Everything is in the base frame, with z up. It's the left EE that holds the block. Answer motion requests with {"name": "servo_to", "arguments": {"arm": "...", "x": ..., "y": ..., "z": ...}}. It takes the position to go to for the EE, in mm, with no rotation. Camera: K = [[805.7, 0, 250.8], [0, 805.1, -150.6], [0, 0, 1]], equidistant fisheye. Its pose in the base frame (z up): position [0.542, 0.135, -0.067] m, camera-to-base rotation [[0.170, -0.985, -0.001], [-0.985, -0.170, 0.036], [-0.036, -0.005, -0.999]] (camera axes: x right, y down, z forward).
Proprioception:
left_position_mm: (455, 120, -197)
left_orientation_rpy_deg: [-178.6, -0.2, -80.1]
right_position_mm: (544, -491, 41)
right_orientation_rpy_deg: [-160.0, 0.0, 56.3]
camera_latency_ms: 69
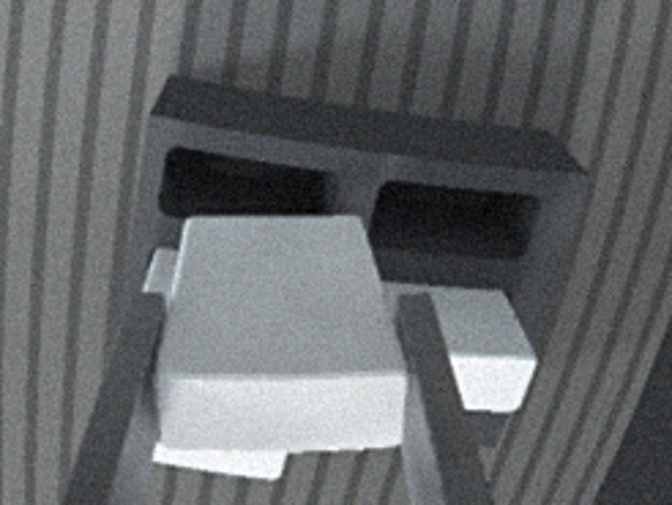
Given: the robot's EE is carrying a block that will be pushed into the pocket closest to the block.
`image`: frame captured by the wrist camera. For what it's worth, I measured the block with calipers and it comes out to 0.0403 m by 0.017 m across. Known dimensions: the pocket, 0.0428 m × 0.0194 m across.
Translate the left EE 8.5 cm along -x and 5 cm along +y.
{"name": "servo_to", "arguments": {"arm": "left", "x": 370, "y": 170, "z": -197}}
